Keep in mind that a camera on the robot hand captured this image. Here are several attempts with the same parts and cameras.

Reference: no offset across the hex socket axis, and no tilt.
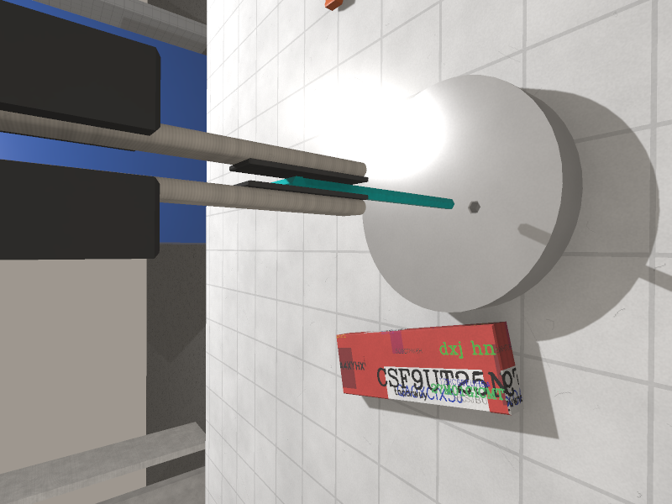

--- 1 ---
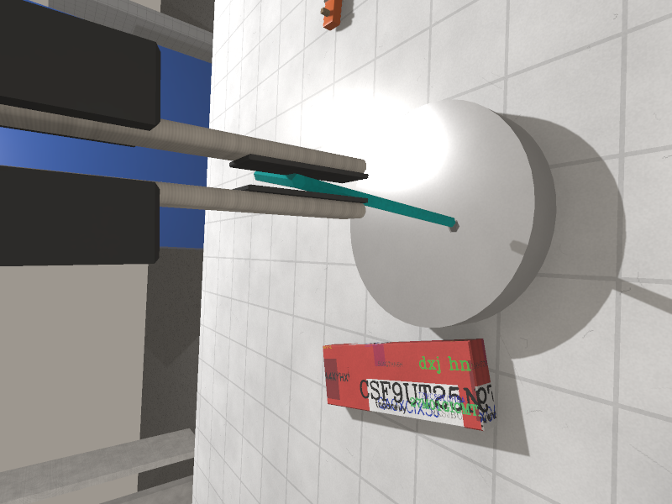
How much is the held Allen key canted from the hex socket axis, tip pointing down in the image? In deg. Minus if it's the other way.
4
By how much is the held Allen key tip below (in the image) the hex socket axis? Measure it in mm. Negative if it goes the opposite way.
-1.4
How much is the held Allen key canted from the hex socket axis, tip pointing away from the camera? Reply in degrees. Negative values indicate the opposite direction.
-1
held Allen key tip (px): x=451, y=222
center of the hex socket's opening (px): x=453, y=226
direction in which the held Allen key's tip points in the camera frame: [0.80, 0.12, 0.59]

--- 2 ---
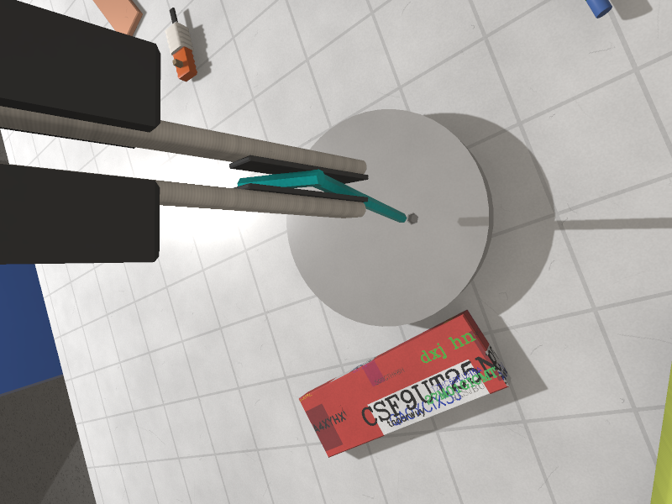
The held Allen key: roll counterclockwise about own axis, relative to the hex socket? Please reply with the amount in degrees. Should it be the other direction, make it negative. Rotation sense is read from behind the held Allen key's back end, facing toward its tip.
-19
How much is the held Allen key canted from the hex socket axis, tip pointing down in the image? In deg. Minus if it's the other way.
8
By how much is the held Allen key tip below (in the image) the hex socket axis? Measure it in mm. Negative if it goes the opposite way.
-0.1
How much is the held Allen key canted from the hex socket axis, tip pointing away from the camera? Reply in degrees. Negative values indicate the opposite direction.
-1
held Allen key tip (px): x=402, y=218
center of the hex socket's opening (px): x=412, y=218
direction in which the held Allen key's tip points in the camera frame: [0.48, 0.07, 0.87]

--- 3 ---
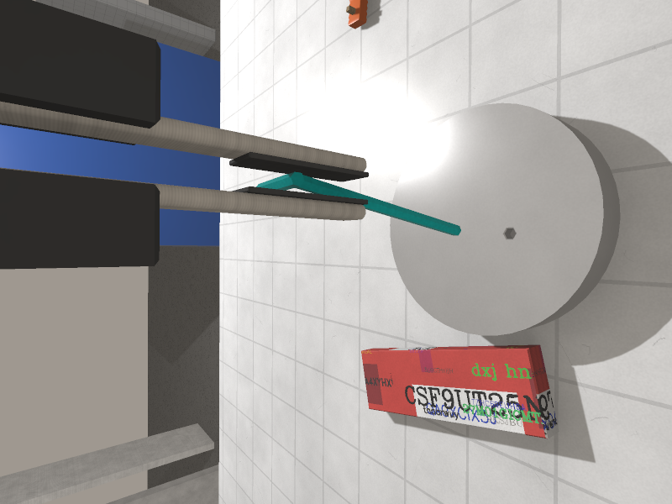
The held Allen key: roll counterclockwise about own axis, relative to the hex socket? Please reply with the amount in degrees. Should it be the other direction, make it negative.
0
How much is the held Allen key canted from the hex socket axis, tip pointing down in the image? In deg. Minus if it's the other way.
9
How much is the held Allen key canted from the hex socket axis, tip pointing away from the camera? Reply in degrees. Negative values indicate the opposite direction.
-5
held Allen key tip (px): x=457, y=231
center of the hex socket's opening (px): x=509, y=233
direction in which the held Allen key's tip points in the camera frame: [0.82, 0.17, 0.54]

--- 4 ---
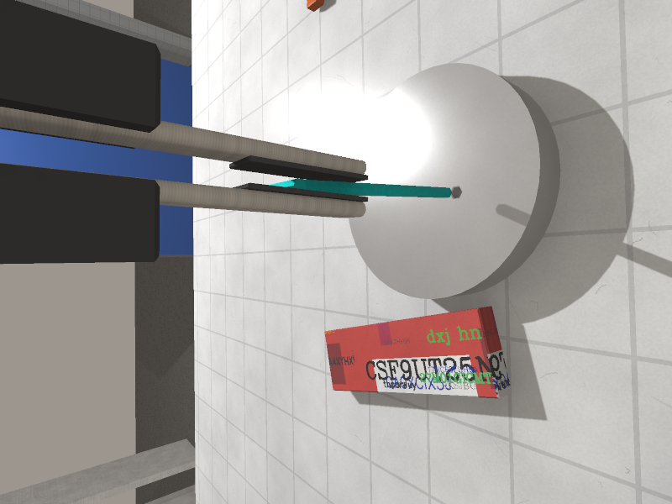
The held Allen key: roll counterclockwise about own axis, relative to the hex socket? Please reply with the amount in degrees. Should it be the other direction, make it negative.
-2
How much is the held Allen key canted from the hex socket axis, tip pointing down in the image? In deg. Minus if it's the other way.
-4
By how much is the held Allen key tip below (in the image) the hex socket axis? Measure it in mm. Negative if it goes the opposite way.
0.6
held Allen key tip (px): x=447, y=192
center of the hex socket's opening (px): x=456, y=192
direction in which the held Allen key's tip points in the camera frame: [0.78, -0.07, 0.62]

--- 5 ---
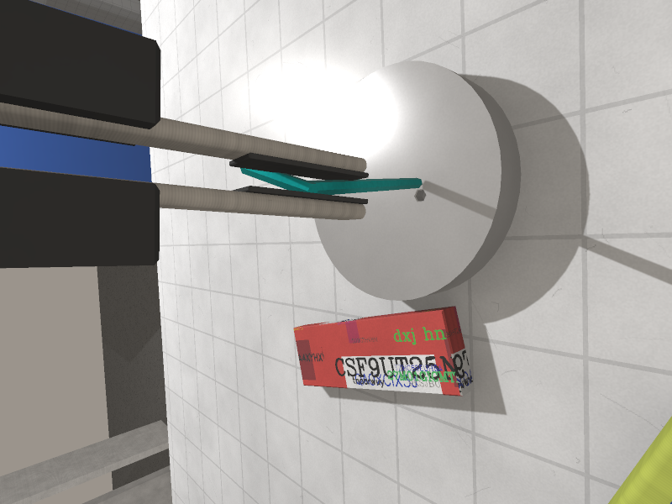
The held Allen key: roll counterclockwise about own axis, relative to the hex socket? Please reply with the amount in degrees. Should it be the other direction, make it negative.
-20
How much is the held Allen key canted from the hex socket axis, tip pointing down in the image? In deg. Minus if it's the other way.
-4
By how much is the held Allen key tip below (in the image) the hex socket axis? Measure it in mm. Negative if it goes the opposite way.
-4.6
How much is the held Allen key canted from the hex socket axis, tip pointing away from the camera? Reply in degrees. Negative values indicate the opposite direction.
11
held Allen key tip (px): x=417, y=182
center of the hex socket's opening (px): x=420, y=195
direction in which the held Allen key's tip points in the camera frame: [0.59, -0.17, 0.79]

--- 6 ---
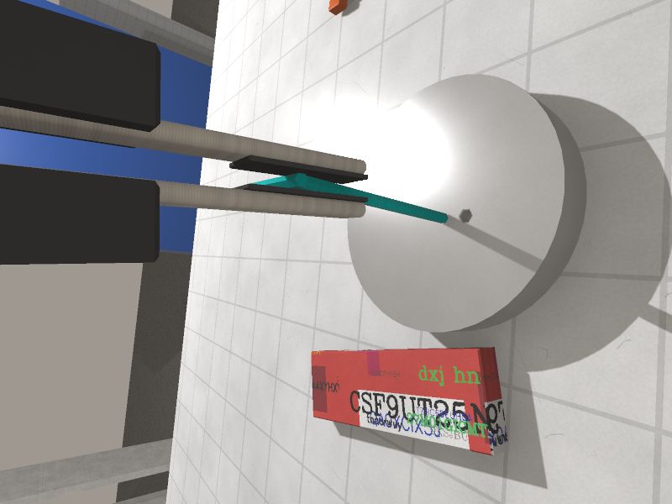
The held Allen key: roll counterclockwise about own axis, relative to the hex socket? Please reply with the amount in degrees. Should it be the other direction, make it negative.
0
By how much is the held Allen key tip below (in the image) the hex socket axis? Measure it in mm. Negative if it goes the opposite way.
2.8
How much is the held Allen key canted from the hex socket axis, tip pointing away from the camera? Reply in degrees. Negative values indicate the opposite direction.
3
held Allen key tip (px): x=444, y=218
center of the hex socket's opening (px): x=465, y=216
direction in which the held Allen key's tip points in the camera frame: [0.76, 0.09, 0.65]
